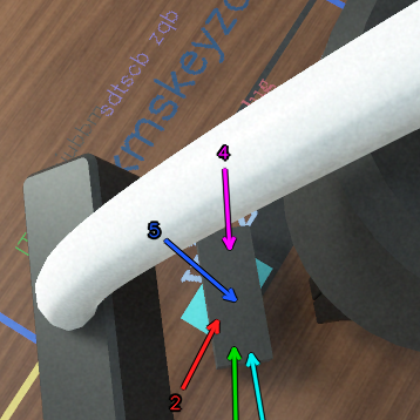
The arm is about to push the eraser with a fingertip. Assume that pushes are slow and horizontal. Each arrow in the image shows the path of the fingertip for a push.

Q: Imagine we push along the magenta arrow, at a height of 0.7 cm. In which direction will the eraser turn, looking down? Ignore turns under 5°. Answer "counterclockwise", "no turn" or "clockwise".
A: no turn

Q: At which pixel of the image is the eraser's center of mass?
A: (232, 297)

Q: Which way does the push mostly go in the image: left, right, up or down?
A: down

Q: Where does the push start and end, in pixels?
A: From (224, 169) to (229, 247)
